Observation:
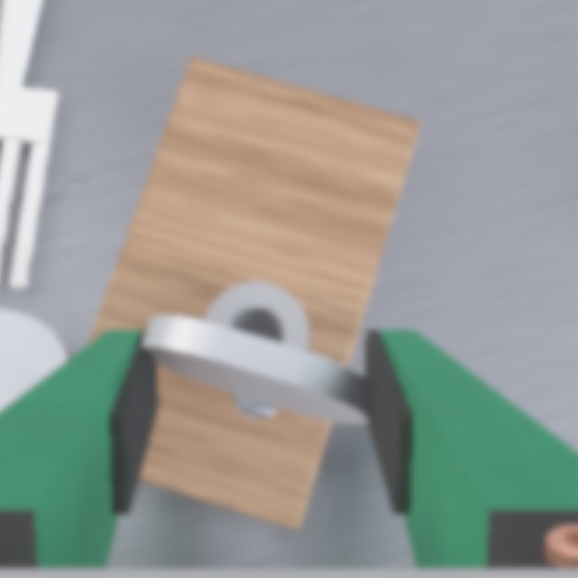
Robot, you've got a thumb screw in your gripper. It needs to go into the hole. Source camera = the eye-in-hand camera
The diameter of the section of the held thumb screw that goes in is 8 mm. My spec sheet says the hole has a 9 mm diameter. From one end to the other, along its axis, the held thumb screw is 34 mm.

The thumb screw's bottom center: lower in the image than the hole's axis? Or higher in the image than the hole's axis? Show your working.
Bottom at (257, 395), hole at (255, 333)
Gap along the axis ≈ 0.3 mm
Pushed straight in, it lands at (257, 395)
Its miss has a component of 62.1 px down in the image
Scale that way ≈ 6.03 px/mm
Offset = 62.1 / 6.03 = 10.3 mm
So: Lower
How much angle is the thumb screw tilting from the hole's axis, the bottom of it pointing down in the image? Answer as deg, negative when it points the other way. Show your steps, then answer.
Bottom at (257, 395)
30 mm back along its center line: (258, 360)
If it were straight, that would be at (257, 353)
The difference has a component of 6.7 px down in the image
At about 7.24 px/mm, that's 6.7 / 7.24 = 0.9 mm
Its tail end leans asin(0.9 / 30) = 2° that way, so its bottom points up in the image
So: -2
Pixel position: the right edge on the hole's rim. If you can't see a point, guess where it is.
(283, 333)
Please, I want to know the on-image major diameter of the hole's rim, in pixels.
55 px
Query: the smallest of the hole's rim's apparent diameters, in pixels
53 px
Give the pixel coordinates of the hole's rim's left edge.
(228, 333)
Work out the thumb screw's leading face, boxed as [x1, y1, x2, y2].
[234, 371, 281, 418]
